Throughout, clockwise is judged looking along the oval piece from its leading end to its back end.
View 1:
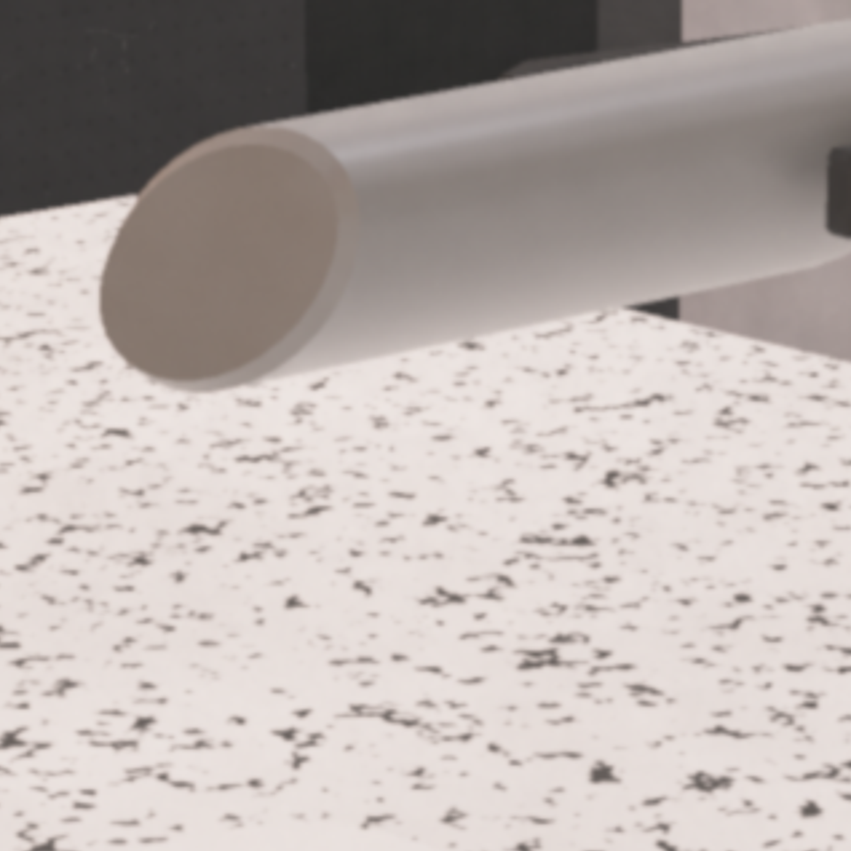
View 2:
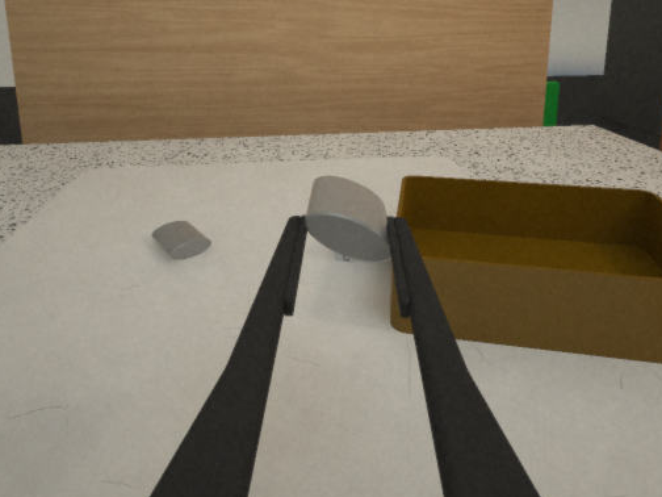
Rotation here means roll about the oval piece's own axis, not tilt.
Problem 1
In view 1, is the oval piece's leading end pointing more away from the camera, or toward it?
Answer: Toward
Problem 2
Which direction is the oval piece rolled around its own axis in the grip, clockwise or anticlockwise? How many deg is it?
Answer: Anticlockwise, 23°
